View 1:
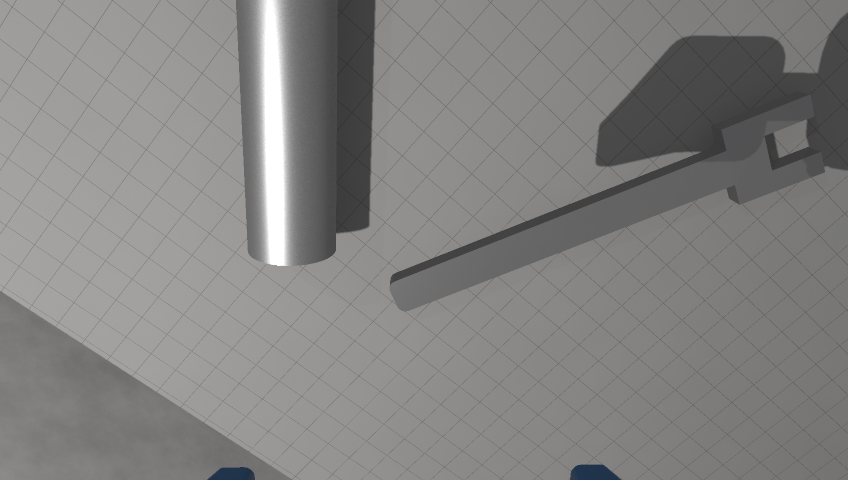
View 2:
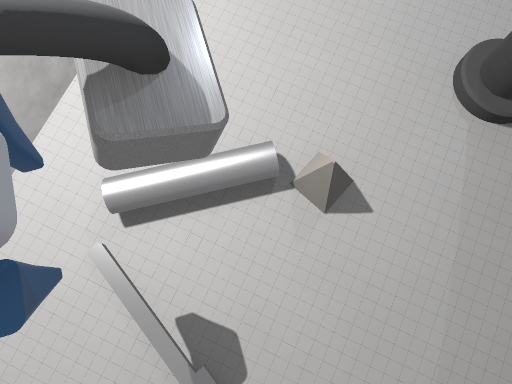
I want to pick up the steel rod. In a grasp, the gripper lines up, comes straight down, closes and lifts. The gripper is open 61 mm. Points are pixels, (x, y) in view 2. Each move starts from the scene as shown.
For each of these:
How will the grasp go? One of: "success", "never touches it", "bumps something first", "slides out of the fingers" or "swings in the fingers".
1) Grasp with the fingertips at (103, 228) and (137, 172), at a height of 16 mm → bumps something first
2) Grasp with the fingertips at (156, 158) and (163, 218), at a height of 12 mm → swings in the fingers
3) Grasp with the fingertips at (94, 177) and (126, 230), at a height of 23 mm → slides out of the fingers
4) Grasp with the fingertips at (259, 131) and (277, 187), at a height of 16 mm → swings in the fingers
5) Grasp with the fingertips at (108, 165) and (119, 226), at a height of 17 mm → swings in the fingers
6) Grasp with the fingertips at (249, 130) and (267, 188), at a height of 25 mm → slides out of the fingers
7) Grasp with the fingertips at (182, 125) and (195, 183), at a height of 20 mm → bumps something first
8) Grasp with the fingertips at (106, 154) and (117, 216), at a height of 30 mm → slides out of the fingers
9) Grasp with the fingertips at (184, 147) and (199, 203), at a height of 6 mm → success
